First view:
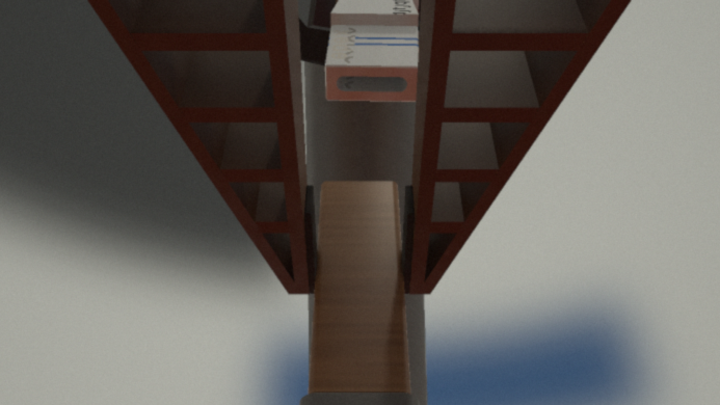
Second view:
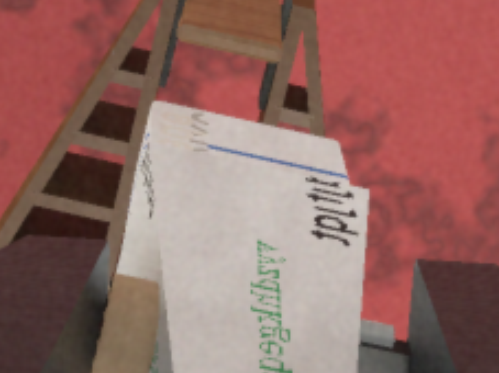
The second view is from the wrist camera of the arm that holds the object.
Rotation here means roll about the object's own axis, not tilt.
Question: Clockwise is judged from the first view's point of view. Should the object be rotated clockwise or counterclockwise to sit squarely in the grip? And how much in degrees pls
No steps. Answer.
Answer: clockwise, 11 deg
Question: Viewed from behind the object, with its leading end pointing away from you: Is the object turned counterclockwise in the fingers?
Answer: no
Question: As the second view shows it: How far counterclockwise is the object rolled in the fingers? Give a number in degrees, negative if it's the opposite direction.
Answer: -11
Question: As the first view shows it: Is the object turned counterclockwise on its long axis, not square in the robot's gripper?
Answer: yes
